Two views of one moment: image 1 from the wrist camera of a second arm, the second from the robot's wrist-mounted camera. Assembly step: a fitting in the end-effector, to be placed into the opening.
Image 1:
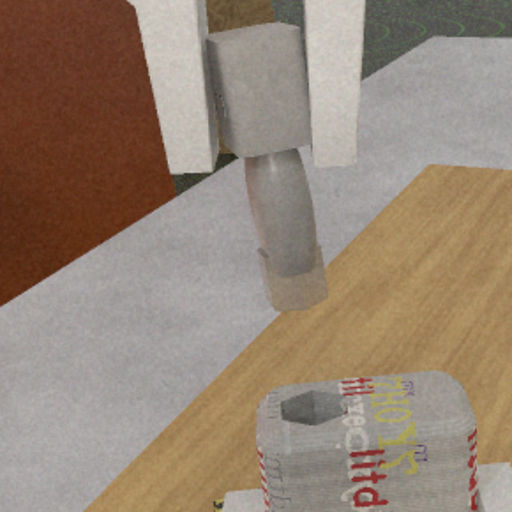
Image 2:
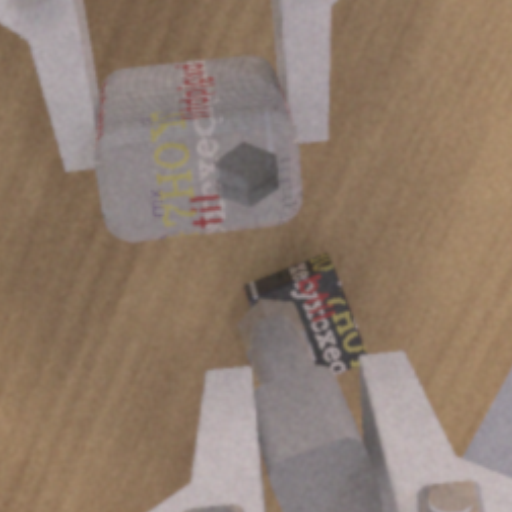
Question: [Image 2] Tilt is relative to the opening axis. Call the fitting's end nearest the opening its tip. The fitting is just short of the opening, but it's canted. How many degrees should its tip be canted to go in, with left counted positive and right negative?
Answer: -4°
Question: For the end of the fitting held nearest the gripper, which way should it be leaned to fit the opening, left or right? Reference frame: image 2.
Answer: left
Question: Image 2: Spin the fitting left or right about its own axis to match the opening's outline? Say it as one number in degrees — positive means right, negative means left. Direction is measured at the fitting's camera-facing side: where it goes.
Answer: +14
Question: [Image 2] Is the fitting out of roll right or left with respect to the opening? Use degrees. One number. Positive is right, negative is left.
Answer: -14
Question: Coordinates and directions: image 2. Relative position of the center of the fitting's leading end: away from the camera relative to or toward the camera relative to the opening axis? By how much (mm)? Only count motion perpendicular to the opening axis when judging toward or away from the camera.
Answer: Away, 22 mm
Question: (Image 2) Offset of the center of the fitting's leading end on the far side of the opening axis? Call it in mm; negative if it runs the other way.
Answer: +22
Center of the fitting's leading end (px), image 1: (298, 300)
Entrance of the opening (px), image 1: (313, 407)
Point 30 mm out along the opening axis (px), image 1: (292, 204)
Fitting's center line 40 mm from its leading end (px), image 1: (250, 42)
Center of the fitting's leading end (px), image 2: (270, 324)
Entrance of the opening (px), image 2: (246, 175)
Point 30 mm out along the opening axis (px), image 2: (267, 267)
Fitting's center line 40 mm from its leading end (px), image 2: (328, 490)
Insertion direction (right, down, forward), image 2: [-0.10, -0.44, 0.89]
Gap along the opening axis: 8 mm
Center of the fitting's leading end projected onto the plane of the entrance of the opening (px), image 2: (265, 299)
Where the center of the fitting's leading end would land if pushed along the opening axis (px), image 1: (302, 345)
